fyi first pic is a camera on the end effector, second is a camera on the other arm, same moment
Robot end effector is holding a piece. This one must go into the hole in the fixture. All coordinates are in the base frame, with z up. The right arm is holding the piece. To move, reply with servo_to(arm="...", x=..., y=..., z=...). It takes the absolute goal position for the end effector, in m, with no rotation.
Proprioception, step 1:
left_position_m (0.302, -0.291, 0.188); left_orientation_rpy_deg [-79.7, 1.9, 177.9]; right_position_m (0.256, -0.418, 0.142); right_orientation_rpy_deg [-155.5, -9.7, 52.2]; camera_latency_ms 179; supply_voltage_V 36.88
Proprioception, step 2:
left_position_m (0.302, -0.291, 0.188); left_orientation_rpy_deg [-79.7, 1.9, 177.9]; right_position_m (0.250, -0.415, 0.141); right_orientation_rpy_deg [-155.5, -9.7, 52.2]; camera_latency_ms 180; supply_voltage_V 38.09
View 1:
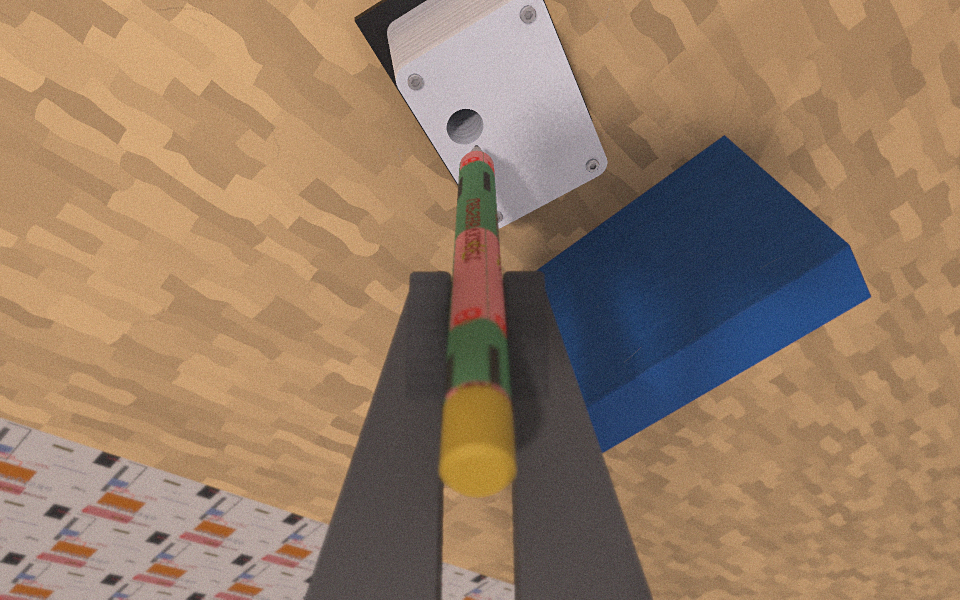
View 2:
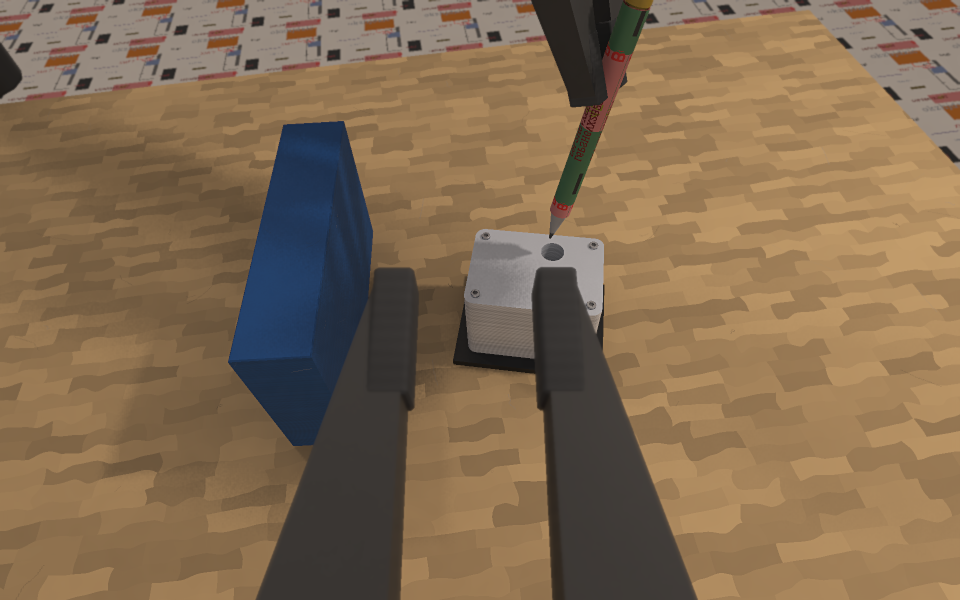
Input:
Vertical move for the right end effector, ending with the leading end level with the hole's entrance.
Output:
servo_to(arm="right", x=0.250, y=-0.415, z=0.129)
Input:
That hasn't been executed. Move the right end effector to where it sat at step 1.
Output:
servo_to(arm="right", x=0.256, y=-0.418, z=0.142)
